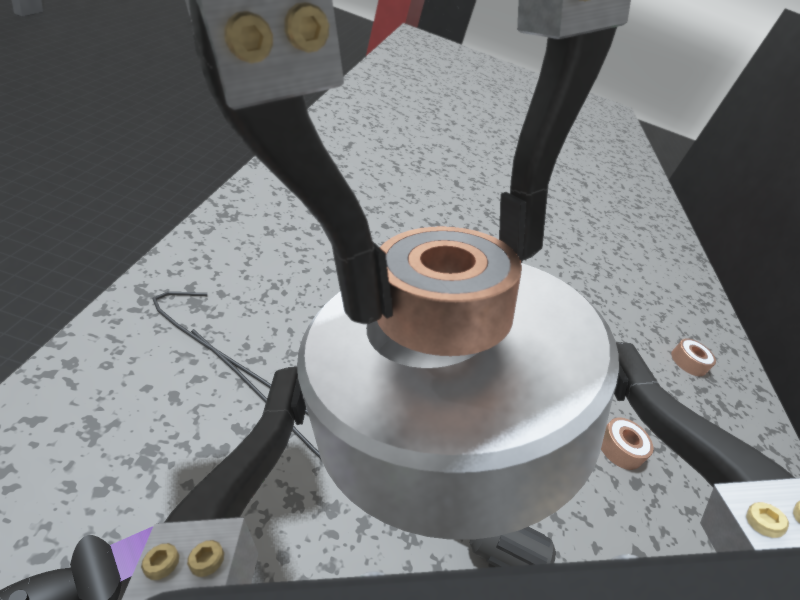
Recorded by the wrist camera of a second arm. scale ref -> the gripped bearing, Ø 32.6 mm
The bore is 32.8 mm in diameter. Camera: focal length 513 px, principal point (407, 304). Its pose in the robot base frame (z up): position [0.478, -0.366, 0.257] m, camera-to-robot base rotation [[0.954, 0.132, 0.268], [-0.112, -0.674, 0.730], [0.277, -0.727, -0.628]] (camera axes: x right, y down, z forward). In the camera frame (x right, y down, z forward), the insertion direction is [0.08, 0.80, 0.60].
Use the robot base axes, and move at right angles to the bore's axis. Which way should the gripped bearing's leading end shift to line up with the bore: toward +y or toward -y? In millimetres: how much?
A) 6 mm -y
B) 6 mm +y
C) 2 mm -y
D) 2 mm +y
B

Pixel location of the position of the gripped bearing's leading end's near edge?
(447, 356)

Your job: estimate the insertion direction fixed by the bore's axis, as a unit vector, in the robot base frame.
[0.34, -0.11, -0.93]

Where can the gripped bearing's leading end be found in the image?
(444, 311)

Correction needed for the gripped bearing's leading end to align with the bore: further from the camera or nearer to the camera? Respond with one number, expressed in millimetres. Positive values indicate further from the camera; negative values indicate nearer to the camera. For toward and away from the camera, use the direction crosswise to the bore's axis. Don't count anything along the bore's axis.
5

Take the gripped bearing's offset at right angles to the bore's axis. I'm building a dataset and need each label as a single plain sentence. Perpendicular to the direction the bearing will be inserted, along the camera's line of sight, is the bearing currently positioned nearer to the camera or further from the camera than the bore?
It is positioned nearer to the camera.

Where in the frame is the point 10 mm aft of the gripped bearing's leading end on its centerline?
(446, 275)

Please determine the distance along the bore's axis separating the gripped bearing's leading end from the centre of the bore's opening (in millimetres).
8

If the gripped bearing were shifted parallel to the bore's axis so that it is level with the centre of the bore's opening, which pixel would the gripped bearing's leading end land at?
(445, 335)

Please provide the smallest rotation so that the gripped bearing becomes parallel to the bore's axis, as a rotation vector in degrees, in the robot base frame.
[1, -5, 1]

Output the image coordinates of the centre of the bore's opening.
(430, 323)

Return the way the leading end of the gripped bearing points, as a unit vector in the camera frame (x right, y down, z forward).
[-0.02, 0.82, 0.58]

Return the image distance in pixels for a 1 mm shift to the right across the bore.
3.9

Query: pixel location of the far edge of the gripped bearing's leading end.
(441, 275)

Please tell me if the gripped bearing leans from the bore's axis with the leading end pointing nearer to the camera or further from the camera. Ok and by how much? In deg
2° nearer

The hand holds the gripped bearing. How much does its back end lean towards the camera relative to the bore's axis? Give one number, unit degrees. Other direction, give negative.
-2

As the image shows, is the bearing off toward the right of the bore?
Yes

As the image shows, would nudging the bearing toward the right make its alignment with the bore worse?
Yes

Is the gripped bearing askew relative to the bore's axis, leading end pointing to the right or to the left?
left

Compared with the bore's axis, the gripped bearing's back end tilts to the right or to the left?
right

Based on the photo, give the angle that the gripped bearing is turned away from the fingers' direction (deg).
6
